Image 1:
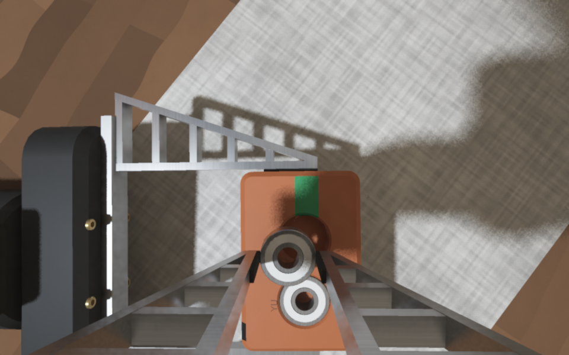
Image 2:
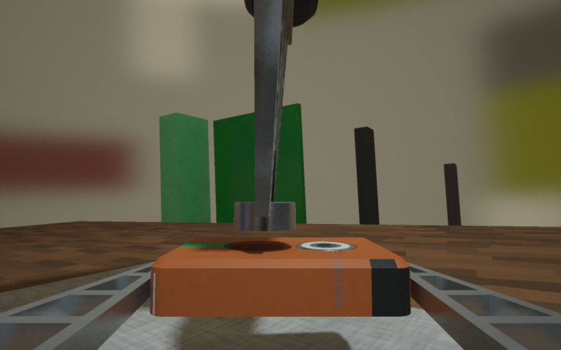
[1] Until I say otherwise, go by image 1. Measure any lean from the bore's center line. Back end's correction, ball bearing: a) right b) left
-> b
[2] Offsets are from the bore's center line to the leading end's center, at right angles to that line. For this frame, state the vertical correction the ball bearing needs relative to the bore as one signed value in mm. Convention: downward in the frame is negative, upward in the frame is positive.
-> +4 mm
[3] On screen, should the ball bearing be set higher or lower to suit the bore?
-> higher
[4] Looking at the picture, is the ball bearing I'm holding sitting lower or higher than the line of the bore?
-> lower
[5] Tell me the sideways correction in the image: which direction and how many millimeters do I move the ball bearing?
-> Right, 7 mm
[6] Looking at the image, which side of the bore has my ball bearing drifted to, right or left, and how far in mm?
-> Left, 7 mm
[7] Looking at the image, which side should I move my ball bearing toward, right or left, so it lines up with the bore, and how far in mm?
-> Right, 7 mm
